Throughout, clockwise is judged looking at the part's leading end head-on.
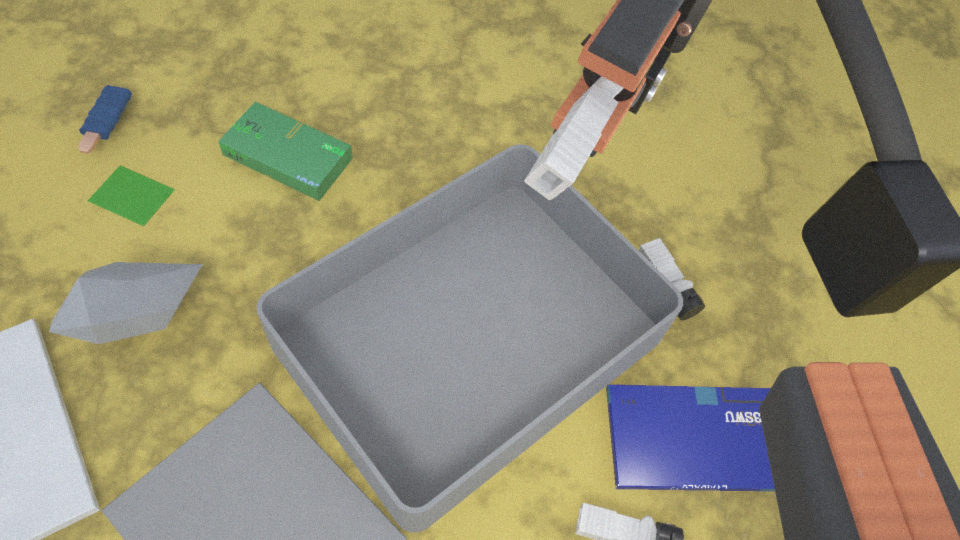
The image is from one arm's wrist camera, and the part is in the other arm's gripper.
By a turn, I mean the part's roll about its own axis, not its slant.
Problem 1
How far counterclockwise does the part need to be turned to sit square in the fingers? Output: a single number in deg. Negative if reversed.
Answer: 15.0
